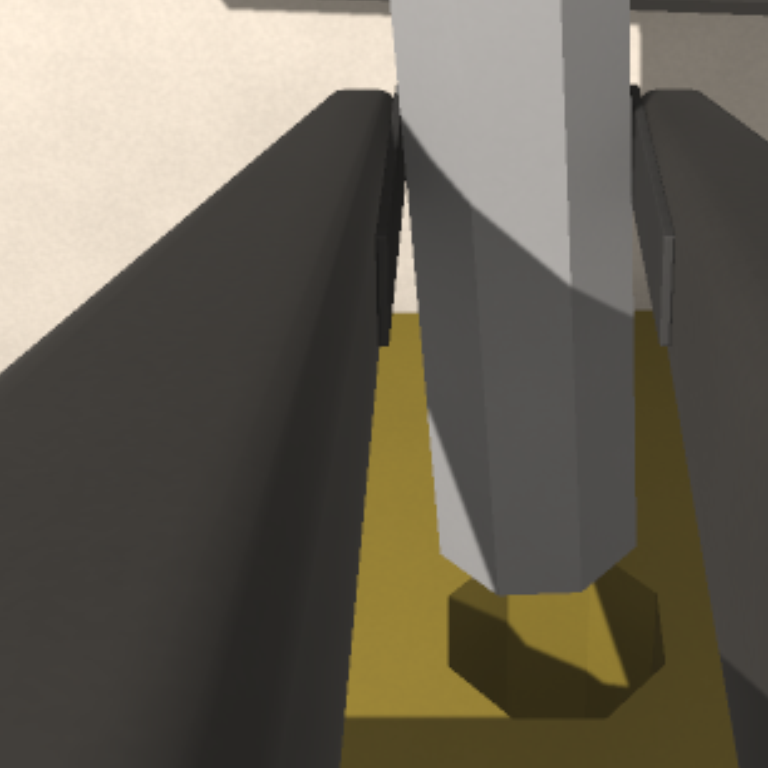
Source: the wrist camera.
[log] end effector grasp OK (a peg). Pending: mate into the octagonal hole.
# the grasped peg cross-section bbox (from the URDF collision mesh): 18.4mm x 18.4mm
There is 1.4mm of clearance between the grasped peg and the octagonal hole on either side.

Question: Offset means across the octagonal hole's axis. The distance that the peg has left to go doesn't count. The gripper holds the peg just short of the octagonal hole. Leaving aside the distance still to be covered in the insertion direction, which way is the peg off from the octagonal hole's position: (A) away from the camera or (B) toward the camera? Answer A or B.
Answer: A
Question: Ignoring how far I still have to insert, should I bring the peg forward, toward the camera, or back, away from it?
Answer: I should bring it forward.
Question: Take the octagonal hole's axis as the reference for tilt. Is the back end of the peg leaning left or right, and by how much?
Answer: Left, 2.9°
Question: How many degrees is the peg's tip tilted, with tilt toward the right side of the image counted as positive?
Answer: 2.9°
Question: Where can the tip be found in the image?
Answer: (537, 520)
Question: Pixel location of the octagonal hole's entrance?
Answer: (554, 629)
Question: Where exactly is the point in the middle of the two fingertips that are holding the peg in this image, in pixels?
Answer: (516, 130)
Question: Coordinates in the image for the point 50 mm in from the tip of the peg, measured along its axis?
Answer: (513, 71)
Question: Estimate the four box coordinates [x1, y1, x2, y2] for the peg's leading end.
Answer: [440, 452, 635, 595]
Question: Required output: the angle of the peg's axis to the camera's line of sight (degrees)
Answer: 45.0°
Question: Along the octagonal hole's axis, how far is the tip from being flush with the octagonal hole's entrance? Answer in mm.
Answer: 13.8 mm
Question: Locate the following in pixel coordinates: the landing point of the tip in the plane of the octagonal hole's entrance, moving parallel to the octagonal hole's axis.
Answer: (535, 619)
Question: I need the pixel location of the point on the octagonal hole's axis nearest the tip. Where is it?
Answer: (557, 529)
